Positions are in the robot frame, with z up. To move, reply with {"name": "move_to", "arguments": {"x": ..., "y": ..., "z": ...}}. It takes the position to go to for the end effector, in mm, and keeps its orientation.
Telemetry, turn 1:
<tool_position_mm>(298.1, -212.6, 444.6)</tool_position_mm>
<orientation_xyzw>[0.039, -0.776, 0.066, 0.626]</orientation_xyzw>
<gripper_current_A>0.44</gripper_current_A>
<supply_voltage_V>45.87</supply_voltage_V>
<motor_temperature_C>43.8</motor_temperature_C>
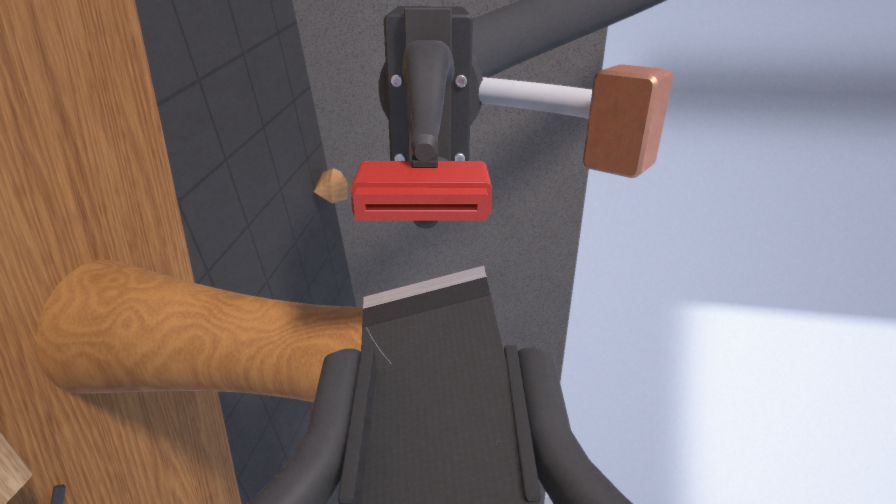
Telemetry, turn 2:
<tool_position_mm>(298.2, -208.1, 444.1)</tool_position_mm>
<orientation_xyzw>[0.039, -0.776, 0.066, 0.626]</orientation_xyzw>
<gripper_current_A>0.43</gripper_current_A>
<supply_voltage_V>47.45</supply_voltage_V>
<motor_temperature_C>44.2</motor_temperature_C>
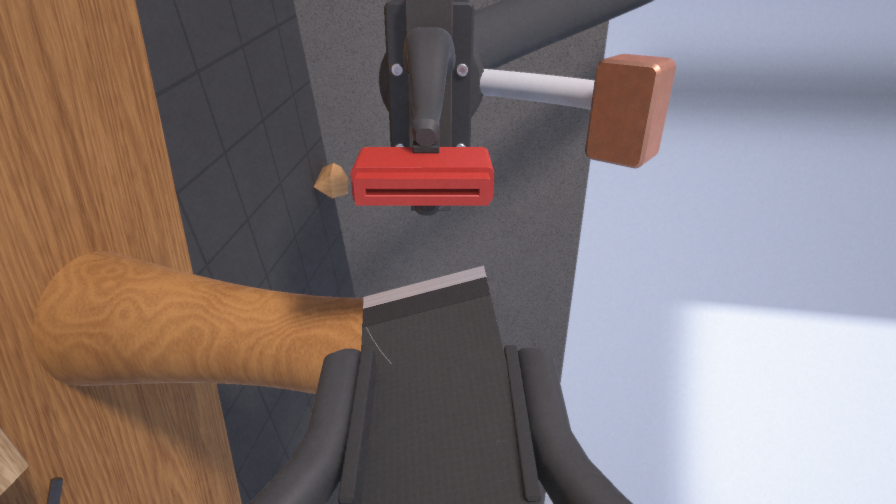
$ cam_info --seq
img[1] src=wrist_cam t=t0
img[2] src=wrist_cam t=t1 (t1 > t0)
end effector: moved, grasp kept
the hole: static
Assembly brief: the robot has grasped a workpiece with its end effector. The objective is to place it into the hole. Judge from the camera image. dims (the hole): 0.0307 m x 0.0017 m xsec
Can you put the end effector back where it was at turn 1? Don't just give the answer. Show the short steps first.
Now at (298.2, -208.1, 444.1)
Move by (-0.1, -4.5, 0.5)
x: 298.2 - 0.1 = 298.1
y: -208.1 - 4.5 = -212.6
z: 444.1 + 0.5 = 444.6
Answer: {"name": "move_to", "arguments": {"x": 298.1, "y": -212.6, "z": 444.6}}
